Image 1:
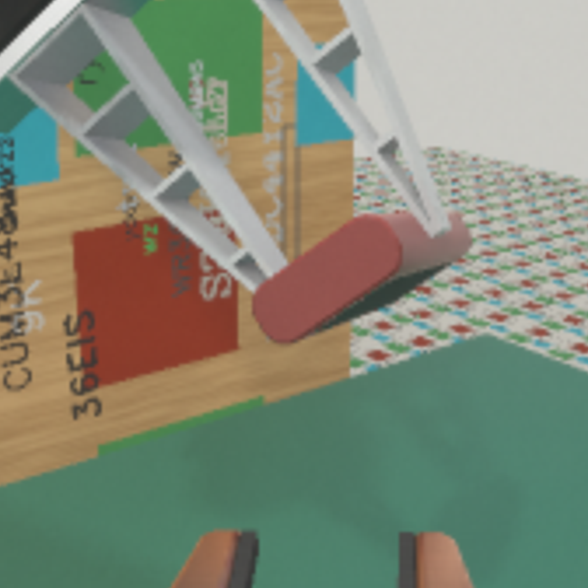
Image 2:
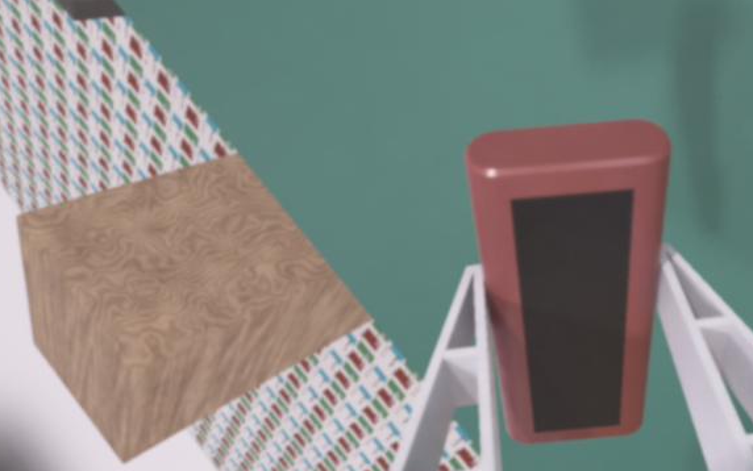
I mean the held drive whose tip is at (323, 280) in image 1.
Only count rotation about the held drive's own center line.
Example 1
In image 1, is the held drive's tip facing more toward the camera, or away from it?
toward

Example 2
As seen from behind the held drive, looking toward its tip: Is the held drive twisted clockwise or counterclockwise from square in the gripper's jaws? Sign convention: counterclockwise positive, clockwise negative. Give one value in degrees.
+2
